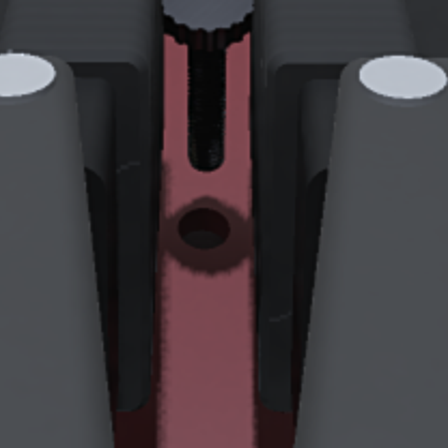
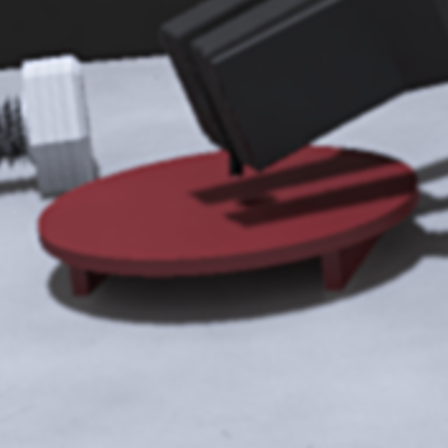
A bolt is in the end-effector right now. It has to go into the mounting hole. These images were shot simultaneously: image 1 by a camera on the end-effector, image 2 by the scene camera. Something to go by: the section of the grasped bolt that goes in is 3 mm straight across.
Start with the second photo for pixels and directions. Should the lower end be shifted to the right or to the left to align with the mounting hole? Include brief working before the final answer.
Lower end at (236, 175), mounting hole at (252, 202)
Gap along the axis ≈ 5.6 mm
Pushed straight in, it lands at (240, 205)
Its miss has a component of 12.7 px to the left
Scale that way ≈ 5.68 px/mm
Offset = 12.7 / 5.68 = 2.2 mm
Final answer: Right

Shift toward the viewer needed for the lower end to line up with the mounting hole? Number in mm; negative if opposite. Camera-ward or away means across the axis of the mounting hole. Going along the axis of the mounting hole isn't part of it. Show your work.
The second photo: lower end at (236, 175), mounting hole at (252, 202)
The first photo: lower end at (206, 158), mounting hole at (203, 228)
Let g be the gap along the axis, d the offset away from the second photo's camera, and s the offset to the right in the second photo
s ≈ -2.2 mm
In the second photo it looks 5.1 mm out along the axis: 0.96 g + 0.28 d = 5.1
In the first photo it looks -0.2 mm across the axis (right is positive): 0.95 d - 0.3 s = -0.2
Solving: g = 5.6 mm, d = -0.9 mm
Final answer: -0.9
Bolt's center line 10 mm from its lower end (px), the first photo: (207, 75)
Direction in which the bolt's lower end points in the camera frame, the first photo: [-0.02, 0.76, 0.65]
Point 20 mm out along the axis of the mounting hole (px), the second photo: (239, 93)
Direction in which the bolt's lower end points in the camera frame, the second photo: [0.07, 0.96, 0.28]
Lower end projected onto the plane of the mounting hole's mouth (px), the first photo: (203, 204)

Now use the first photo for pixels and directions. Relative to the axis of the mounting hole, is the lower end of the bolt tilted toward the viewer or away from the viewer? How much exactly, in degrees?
4 degrees away

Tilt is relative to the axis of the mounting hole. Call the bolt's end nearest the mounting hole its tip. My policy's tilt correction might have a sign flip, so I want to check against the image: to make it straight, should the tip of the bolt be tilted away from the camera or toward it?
The tip should be tilted toward the camera.

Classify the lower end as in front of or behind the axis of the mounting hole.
Behind

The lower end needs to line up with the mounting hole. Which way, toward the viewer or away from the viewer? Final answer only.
Toward
